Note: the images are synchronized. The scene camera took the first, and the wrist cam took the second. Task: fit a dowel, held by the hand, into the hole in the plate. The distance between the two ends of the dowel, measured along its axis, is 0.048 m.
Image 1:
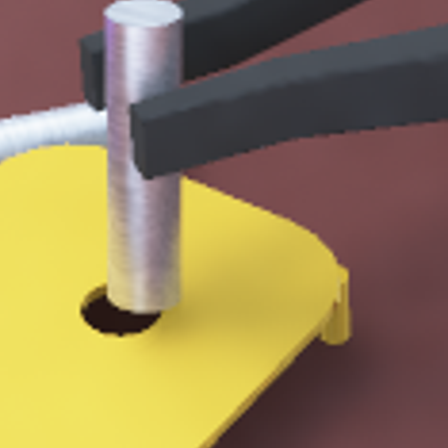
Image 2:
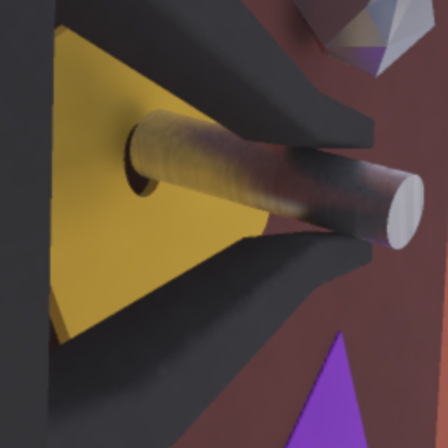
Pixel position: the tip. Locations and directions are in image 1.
(145, 295)
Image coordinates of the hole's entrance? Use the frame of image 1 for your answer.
(121, 308)
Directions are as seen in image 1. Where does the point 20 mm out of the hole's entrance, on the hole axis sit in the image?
(115, 211)
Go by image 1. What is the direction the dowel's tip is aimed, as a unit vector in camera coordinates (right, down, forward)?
[0.02, 0.95, 0.32]
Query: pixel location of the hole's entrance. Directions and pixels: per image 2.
(144, 159)
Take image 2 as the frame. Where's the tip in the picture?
(154, 143)
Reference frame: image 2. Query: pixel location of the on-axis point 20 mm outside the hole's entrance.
(252, 160)
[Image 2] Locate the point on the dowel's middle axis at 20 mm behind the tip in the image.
(253, 170)
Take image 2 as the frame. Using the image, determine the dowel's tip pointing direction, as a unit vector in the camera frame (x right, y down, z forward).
[-0.91, -0.23, 0.35]
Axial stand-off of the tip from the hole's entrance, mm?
3.6 mm
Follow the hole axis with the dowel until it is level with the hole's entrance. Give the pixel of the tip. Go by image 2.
(135, 143)
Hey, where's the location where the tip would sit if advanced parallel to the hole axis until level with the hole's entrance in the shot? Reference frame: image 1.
(146, 313)
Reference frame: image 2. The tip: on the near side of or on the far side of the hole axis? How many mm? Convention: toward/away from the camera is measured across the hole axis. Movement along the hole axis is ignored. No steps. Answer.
2.9 mm to the near side
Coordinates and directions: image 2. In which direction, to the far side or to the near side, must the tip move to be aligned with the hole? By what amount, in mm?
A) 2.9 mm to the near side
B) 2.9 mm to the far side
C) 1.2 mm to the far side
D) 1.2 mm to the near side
B
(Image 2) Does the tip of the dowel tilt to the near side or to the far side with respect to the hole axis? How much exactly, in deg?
8.8° to the far side
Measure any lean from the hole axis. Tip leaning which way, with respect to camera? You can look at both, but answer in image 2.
Away from the camera.
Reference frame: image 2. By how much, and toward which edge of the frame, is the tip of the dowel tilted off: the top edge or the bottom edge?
12.5° toward the top edge
